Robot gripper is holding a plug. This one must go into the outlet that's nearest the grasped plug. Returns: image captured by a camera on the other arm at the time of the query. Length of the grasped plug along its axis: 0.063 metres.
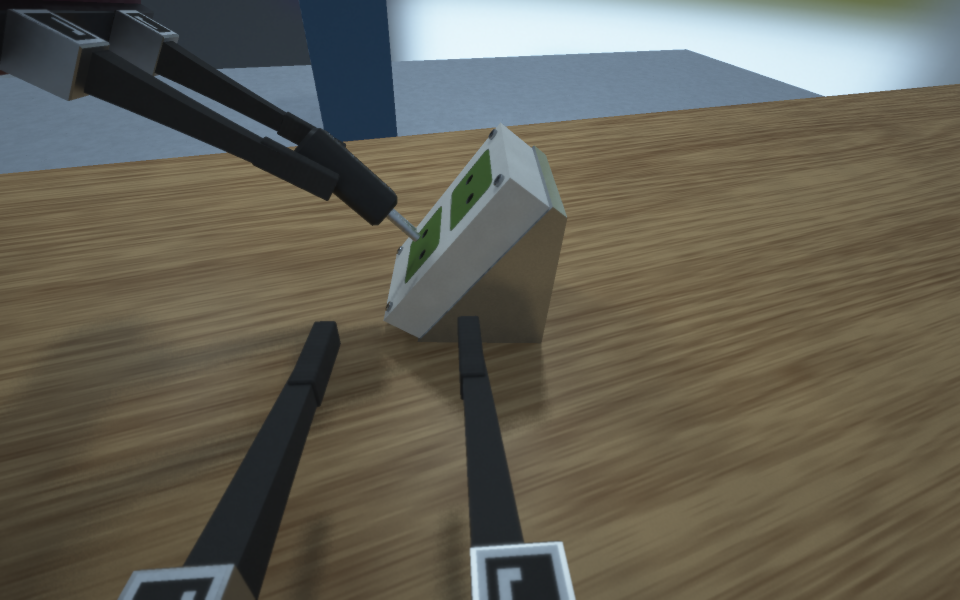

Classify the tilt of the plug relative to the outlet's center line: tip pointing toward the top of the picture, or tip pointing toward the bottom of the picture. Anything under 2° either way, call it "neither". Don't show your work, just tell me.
Down

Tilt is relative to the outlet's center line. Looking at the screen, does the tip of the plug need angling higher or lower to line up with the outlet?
Higher

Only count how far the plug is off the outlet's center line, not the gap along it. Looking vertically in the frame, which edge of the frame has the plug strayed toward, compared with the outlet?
The top edge

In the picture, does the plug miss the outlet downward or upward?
It misses upward in the picture.

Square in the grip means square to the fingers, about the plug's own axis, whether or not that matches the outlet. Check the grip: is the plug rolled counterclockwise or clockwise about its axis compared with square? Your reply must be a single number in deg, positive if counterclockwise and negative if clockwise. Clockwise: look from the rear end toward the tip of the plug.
12

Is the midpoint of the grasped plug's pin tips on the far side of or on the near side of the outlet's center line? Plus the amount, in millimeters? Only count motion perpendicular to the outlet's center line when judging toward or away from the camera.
Near side, 10.5 mm

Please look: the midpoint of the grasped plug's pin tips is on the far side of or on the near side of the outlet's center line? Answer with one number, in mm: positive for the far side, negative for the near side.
-10.5

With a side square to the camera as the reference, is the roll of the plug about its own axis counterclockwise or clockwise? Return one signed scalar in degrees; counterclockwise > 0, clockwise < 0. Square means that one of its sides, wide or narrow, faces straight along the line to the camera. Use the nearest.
-4

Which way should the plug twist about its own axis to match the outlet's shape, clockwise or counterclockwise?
Clockwise

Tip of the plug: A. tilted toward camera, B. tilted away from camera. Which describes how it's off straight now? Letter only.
A

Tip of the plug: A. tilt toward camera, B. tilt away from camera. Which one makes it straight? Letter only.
B
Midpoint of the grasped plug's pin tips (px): (416, 235)
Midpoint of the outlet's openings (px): (423, 243)
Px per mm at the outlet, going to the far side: 0.5
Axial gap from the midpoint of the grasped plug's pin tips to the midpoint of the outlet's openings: 8.1 mm
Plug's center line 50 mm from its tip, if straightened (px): (321, 177)
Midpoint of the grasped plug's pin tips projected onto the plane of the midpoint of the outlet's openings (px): (430, 243)
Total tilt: 10°
